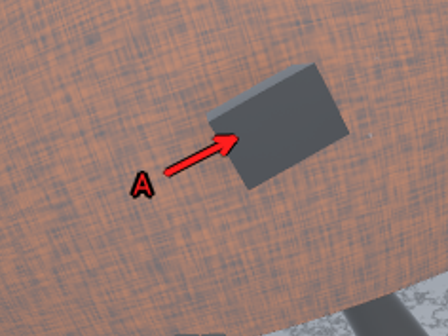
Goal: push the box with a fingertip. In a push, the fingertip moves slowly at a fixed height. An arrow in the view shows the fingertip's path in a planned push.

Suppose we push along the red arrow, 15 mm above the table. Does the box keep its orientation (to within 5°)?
Yes.

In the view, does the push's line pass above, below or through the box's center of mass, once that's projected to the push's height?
Through it

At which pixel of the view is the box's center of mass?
[273, 121]

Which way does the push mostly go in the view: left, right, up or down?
right

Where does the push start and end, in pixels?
From [167, 172] to [233, 138]
